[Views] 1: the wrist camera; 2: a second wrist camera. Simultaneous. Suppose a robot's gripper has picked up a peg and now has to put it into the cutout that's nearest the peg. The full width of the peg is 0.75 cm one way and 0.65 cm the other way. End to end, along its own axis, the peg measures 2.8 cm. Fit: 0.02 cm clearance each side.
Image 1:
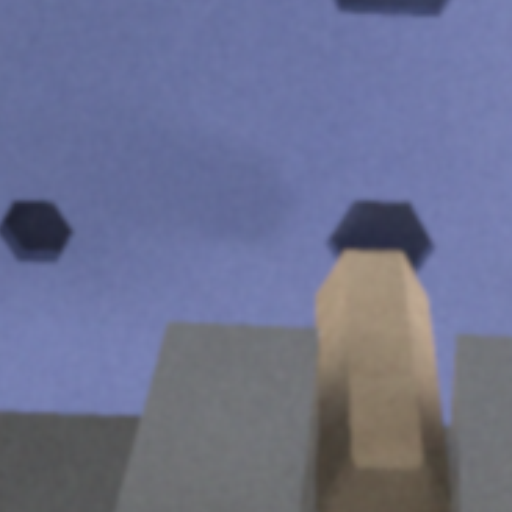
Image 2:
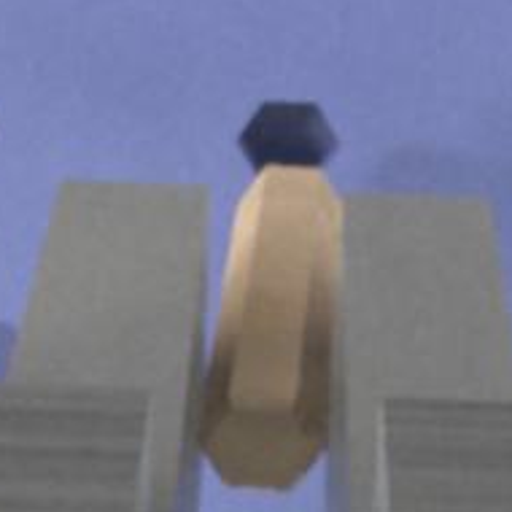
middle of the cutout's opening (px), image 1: (380, 245)
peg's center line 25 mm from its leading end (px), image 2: (264, 417)
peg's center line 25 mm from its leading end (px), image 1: (383, 484)
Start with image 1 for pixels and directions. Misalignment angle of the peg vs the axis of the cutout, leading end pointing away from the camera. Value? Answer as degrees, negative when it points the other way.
1
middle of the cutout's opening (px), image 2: (288, 143)
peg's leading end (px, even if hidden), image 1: (371, 293)
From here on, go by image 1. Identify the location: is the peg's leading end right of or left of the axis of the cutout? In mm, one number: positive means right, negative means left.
-1
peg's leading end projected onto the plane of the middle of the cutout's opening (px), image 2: (295, 148)
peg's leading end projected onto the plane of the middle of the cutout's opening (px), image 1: (373, 239)
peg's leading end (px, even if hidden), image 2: (292, 204)
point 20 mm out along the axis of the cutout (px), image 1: (377, 380)
